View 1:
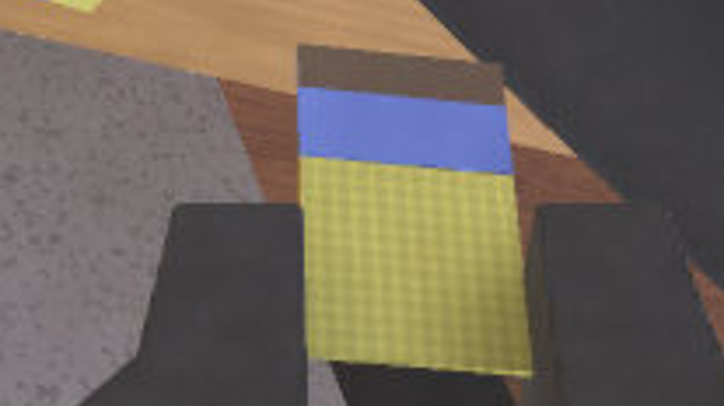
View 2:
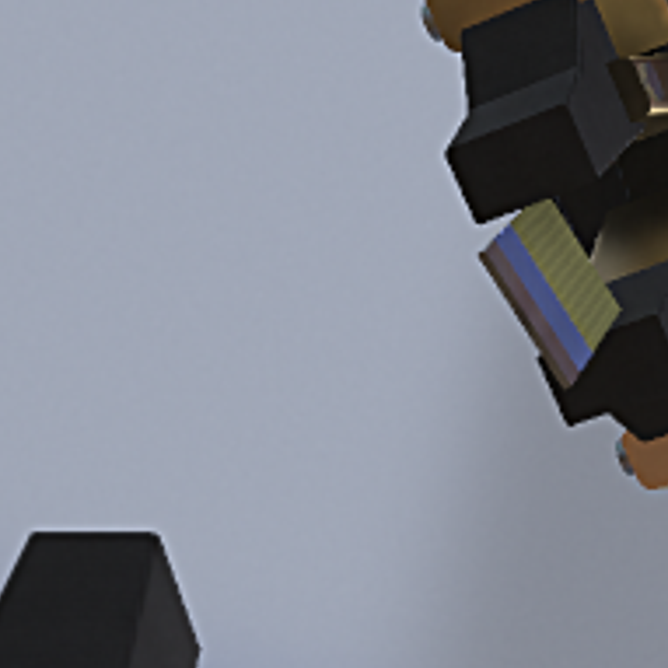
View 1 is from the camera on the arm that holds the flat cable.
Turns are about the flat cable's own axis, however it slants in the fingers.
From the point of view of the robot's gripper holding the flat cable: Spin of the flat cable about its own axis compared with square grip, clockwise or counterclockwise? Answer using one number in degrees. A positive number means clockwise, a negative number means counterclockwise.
9.0
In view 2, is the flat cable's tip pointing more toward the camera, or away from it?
Toward
